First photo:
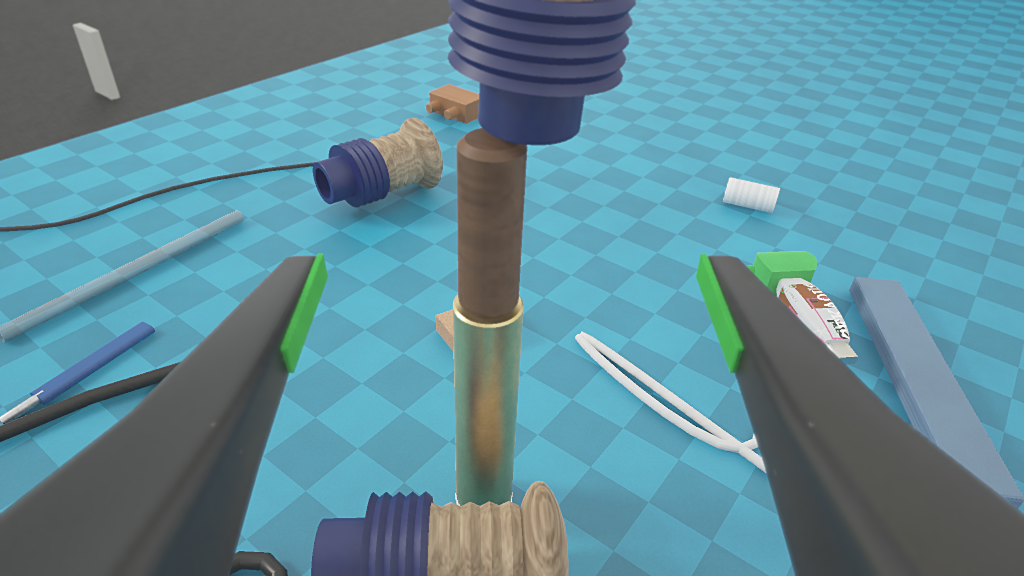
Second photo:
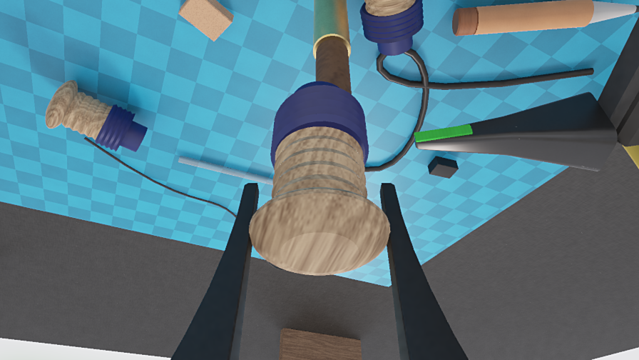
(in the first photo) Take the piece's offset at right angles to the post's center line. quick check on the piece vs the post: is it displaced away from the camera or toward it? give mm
away from the camera, 5.1 mm
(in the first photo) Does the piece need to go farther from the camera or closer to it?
Closer to the camera, by 5.1 mm.
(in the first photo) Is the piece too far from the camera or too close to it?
Too far from the camera, by 5.1 mm.
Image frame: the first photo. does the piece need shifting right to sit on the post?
no
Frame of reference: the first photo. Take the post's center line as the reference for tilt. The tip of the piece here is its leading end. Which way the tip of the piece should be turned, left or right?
It should be turned to the right.
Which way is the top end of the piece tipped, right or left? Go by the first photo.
It's tipped right.
